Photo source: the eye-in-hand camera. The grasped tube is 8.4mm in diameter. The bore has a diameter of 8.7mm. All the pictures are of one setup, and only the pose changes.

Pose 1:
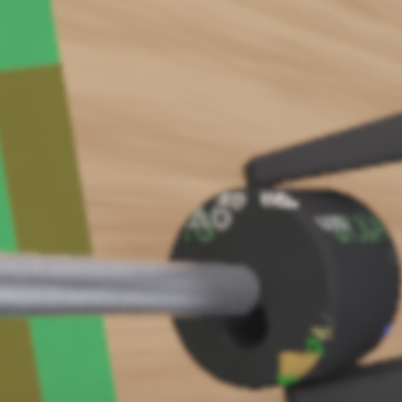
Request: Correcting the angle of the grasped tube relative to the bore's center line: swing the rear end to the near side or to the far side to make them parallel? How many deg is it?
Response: Far side, 1 deg
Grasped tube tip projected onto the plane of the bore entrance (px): (242, 289)
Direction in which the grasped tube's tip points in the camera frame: [0.45, 0.08, 0.89]

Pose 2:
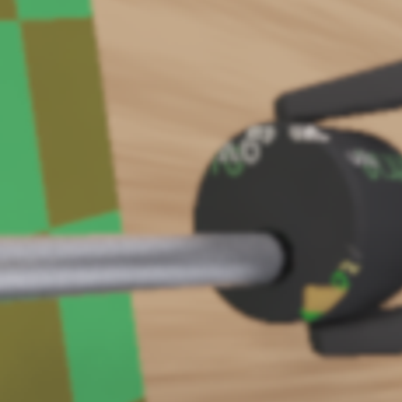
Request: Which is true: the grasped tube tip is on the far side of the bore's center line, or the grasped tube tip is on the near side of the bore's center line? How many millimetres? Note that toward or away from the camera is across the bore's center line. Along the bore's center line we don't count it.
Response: 0.0 mm
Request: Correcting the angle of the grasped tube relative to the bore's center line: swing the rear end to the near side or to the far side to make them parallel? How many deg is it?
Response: Near side, 1 deg
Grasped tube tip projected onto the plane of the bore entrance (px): (269, 257)
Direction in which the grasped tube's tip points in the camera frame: [0.50, 0.02, 0.87]

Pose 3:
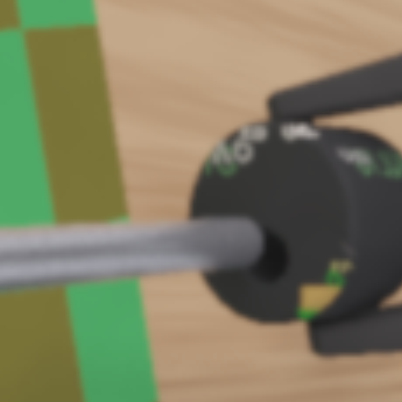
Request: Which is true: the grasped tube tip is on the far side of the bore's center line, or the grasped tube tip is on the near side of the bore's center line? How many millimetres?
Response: Far side, 3.3 mm
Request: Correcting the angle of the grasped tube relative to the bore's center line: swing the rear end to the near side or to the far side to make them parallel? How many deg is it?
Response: Far side, 3 deg
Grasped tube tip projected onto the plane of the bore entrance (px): (246, 242)
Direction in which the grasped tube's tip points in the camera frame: [0.46, -0.01, 0.89]

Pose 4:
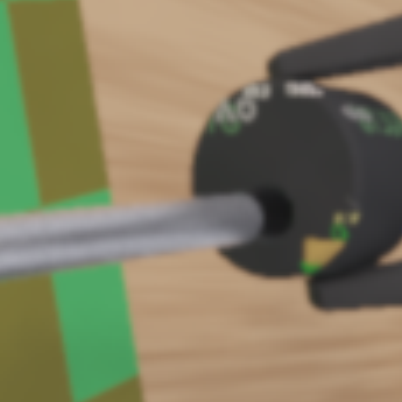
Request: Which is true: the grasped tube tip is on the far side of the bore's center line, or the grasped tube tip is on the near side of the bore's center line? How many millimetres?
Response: Far side, 2.2 mm
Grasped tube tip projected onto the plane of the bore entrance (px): (258, 218)
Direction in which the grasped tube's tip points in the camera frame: [0.46, -0.05, 0.89]
